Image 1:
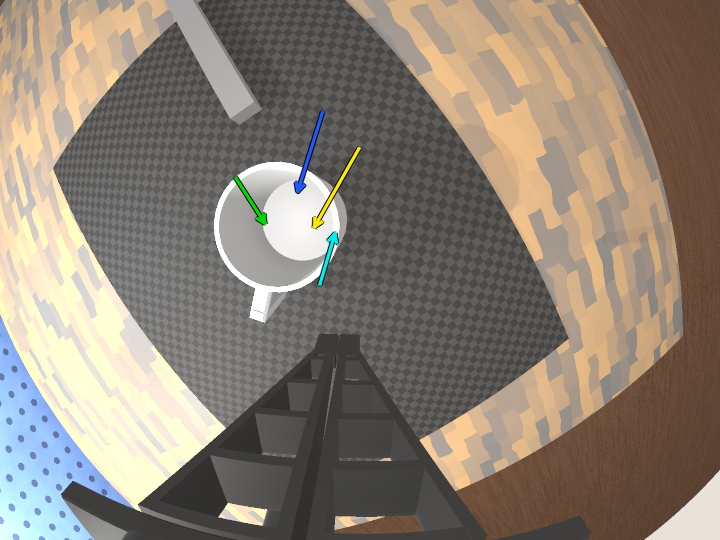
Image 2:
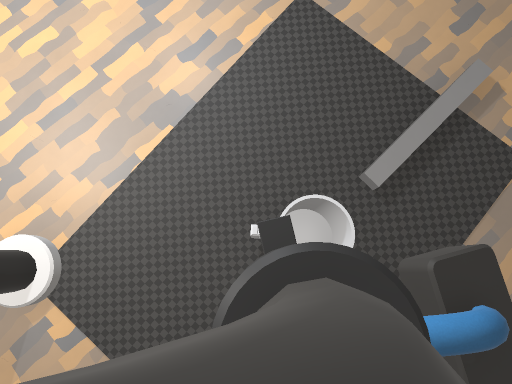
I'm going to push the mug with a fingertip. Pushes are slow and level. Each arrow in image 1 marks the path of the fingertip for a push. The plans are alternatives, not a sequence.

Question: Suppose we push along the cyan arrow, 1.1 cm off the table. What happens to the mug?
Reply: It slides, and turns counterclockwise by about 20° (seen from above).

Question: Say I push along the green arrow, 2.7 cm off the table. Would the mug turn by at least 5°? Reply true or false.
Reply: true
